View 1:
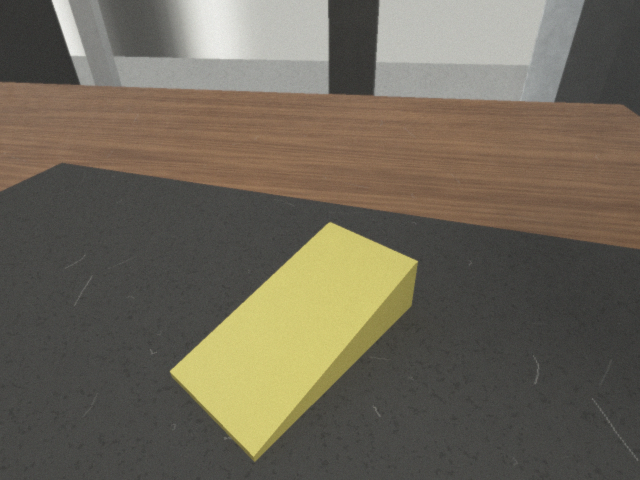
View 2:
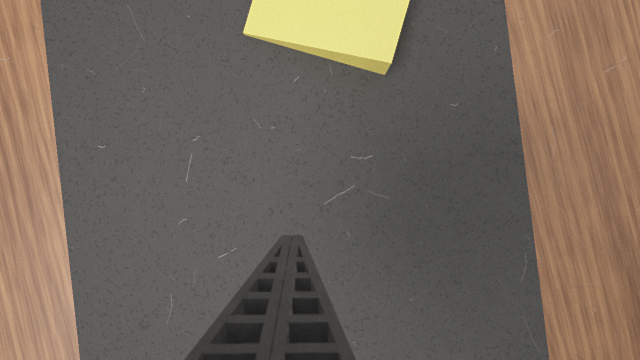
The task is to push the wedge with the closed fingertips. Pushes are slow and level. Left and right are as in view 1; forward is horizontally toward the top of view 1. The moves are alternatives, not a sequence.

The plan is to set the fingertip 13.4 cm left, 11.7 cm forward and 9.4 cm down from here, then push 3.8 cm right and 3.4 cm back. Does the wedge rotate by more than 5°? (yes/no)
yes

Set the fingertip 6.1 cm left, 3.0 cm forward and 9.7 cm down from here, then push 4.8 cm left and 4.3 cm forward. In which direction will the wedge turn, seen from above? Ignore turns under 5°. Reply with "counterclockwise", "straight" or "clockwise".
clockwise

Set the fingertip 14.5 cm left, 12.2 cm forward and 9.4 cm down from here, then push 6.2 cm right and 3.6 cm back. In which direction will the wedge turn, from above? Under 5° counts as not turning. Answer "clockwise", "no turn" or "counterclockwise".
clockwise

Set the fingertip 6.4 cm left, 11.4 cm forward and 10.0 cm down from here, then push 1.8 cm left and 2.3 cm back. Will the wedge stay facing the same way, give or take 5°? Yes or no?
Yes

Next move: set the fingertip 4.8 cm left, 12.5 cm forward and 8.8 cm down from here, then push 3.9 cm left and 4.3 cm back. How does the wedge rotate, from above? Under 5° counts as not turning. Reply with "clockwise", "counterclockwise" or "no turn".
no turn

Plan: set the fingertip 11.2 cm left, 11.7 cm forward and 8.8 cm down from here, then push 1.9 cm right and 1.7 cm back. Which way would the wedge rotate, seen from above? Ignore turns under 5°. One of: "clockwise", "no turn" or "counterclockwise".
clockwise

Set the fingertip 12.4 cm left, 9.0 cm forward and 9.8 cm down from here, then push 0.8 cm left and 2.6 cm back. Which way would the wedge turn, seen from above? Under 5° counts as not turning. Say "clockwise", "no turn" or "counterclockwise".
counterclockwise

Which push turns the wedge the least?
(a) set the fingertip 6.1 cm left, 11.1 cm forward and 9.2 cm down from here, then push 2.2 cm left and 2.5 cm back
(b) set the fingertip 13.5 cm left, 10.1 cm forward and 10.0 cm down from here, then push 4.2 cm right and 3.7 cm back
(a)

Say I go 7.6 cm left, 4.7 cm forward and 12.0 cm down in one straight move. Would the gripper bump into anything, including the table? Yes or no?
Yes

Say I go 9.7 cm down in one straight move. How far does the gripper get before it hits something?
All the way

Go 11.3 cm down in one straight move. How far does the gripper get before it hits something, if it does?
About 10.5 cm
